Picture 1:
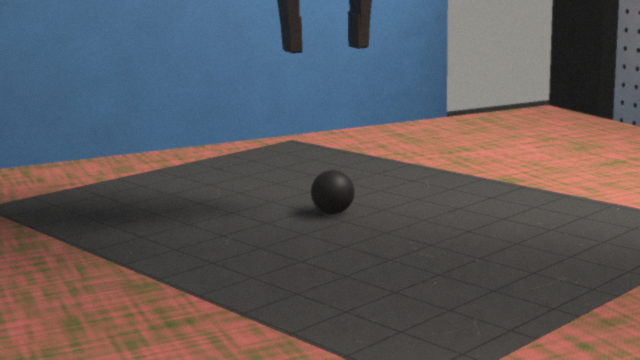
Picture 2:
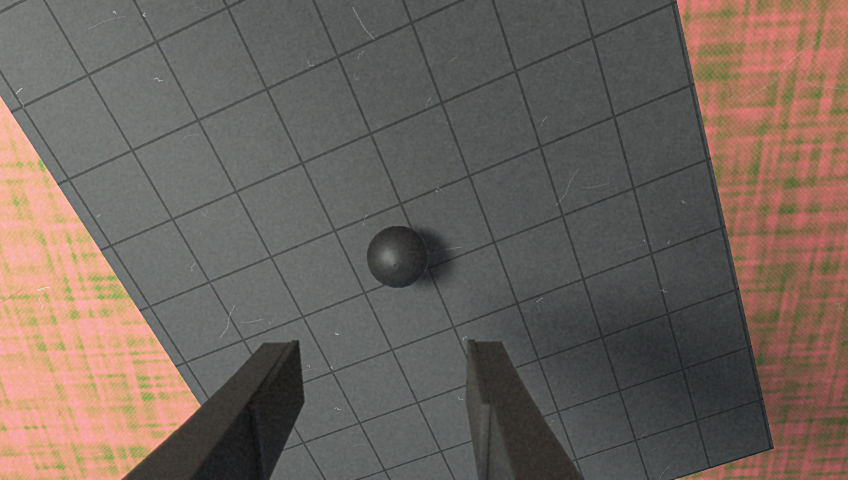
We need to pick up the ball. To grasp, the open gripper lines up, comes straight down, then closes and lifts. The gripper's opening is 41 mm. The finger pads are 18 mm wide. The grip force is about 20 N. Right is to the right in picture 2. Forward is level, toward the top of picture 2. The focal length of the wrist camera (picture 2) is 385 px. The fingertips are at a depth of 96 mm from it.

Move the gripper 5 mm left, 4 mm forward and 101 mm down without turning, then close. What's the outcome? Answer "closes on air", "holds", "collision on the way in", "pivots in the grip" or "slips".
holds

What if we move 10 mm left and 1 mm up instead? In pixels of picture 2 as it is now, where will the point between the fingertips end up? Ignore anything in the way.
[342, 372]

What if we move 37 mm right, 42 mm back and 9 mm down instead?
[514, 475]

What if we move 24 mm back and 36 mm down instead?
[396, 372]

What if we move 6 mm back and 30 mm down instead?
[393, 333]

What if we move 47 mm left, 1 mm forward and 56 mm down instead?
[276, 285]

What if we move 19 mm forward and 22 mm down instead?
[390, 269]

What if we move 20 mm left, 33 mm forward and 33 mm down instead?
[327, 216]

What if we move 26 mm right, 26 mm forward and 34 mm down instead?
[472, 236]
